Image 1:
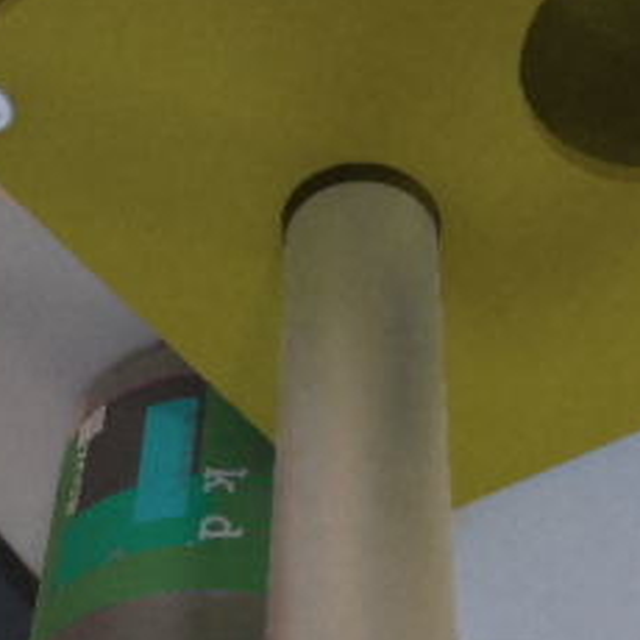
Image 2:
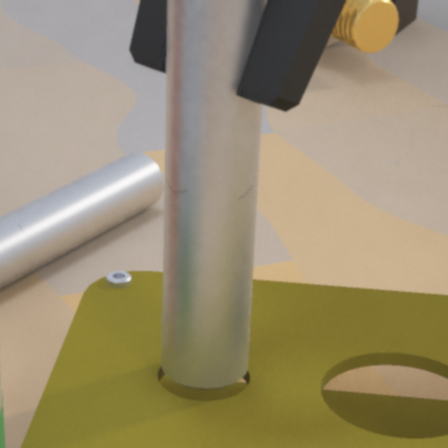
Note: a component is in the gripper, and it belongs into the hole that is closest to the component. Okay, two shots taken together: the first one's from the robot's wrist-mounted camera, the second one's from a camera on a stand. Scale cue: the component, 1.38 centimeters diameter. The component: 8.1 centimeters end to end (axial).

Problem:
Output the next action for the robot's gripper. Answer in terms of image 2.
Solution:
It's lined up and straight, so guide it straight in.
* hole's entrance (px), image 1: (360, 227)
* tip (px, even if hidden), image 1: (361, 237)
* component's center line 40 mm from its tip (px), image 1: (361, 588)
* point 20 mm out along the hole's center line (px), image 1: (360, 380)
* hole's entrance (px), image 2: (203, 375)
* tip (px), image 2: (204, 368)
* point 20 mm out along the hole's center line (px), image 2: (208, 264)
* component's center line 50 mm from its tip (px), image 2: (215, 63)
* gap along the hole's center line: 1.4 mm
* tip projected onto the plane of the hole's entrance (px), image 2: (204, 376)
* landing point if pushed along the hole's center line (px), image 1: (361, 227)
